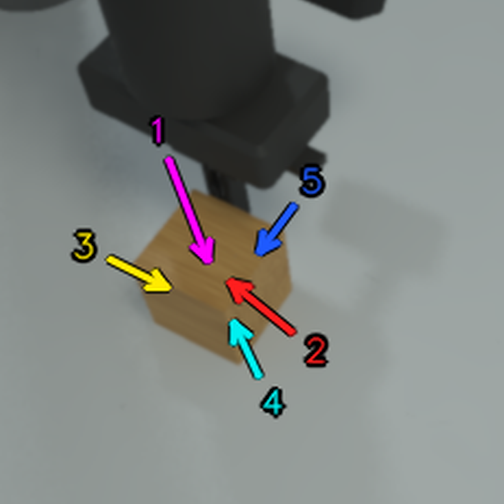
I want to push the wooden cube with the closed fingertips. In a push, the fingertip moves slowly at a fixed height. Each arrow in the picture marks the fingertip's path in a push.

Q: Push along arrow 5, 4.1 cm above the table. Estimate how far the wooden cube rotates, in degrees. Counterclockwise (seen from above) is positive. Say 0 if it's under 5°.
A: -15
